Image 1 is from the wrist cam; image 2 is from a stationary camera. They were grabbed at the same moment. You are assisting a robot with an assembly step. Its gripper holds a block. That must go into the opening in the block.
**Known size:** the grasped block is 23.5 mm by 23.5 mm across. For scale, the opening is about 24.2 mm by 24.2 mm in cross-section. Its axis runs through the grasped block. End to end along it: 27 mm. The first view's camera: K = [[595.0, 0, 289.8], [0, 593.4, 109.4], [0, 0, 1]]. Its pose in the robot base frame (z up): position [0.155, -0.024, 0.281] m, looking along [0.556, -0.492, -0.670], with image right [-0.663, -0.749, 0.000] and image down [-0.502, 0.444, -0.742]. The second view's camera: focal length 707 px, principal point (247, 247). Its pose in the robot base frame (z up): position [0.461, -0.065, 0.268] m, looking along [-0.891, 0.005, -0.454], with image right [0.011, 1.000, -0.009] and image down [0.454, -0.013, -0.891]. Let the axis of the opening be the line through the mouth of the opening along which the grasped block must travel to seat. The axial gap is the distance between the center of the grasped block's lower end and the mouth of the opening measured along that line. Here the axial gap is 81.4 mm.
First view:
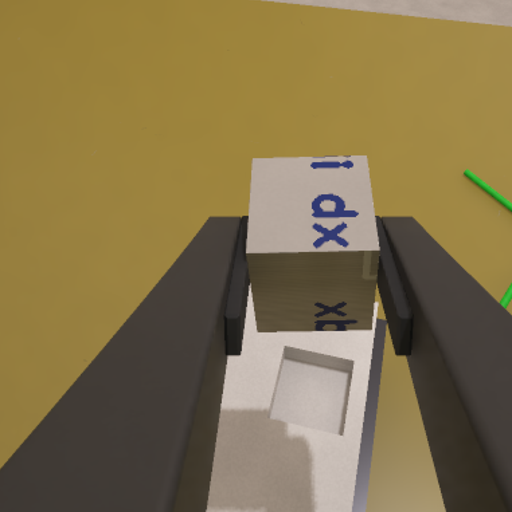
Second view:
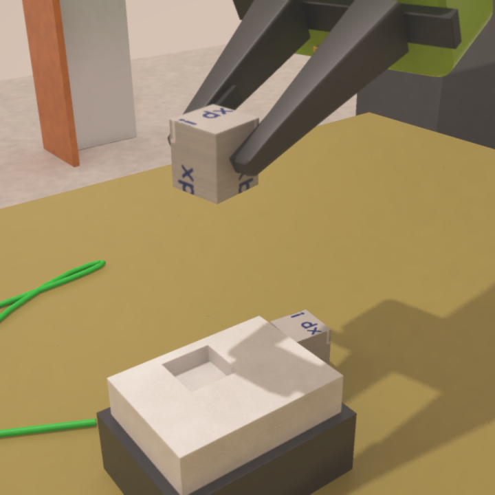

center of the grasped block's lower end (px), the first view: (312, 281)
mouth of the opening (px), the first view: (312, 388)
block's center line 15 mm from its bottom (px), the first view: (311, 239)
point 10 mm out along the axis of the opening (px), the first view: (313, 374)
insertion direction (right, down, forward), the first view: [0.00, 0.74, 0.67]
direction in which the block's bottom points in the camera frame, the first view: [0.04, 0.76, 0.65]
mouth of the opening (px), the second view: (199, 367)
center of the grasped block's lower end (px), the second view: (215, 185)
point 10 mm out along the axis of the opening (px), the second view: (198, 348)
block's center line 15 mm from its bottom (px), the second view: (215, 149)
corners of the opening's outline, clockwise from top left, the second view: (161, 364), (207, 344), (238, 370), (191, 392)
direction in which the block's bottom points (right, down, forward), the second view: [0.00, 0.87, 0.49]
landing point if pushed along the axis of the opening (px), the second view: (221, 357)
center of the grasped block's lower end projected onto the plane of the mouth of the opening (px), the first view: (306, 424)

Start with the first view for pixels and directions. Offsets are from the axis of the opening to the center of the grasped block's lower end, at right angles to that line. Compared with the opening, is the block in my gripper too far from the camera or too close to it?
It's too close to the camera.

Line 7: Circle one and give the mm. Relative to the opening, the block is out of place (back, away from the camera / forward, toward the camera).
Forward, toward the camera, 11.3 mm

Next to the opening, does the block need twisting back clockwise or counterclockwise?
clockwise

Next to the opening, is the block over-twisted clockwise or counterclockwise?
counterclockwise

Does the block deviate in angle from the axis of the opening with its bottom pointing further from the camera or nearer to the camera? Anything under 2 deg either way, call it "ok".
ok

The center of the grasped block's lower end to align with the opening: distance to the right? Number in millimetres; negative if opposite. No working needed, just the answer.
1.3

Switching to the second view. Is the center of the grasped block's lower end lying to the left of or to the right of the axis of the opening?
right

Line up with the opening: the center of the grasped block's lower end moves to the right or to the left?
left
